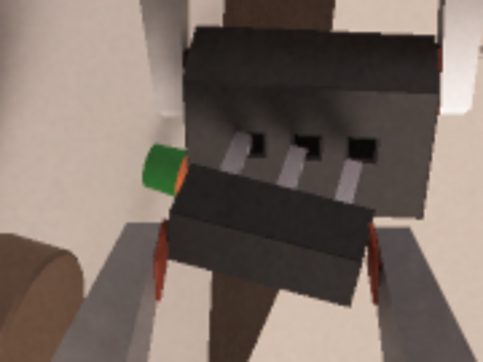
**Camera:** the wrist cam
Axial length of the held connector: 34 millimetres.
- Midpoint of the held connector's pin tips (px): (297, 153)
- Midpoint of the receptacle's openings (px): (306, 147)
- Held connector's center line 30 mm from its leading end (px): (265, 247)
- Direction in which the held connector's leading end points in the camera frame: [0.24, -0.64, 0.73]
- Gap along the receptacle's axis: 4.3 mm
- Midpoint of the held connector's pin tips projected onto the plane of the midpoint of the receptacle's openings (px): (298, 141)
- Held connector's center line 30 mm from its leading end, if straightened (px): (289, 249)
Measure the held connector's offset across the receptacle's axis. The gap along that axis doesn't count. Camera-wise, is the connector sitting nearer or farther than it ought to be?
nearer
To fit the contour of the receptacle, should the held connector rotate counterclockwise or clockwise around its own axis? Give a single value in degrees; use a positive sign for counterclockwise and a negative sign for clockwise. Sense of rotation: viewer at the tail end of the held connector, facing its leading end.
7.3
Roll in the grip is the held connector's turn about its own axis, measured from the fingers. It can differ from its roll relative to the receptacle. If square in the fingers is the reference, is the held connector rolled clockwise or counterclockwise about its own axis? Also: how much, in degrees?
Clockwise, 6.8 degrees
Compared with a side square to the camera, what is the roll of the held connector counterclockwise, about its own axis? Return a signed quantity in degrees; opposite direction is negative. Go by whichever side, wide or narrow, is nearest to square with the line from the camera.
6.3
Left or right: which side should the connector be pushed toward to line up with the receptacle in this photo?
right
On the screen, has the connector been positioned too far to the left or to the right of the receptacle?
It has been positioned too far to the left.
